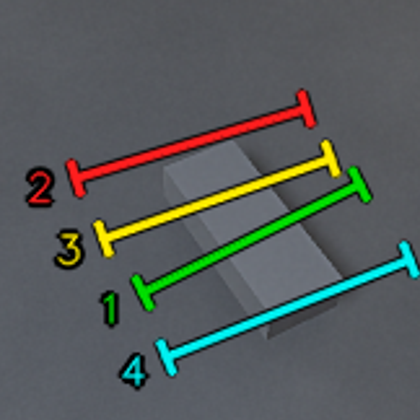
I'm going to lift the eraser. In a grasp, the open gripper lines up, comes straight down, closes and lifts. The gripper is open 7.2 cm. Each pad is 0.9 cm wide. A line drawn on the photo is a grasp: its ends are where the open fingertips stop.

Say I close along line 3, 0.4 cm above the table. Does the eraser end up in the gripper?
Yes.
